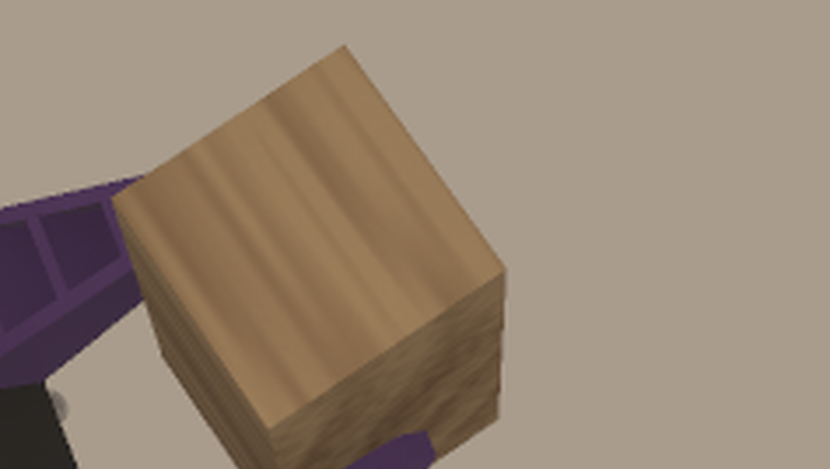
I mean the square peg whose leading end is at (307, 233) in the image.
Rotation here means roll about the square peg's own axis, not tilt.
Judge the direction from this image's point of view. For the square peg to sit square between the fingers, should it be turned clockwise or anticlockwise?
clockwise
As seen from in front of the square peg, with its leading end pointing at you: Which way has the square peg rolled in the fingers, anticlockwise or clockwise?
anticlockwise
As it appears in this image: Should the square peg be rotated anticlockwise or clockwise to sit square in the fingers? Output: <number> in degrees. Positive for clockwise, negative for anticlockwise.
12
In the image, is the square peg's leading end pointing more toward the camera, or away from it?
toward
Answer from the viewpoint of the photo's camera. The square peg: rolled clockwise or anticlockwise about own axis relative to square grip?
anticlockwise
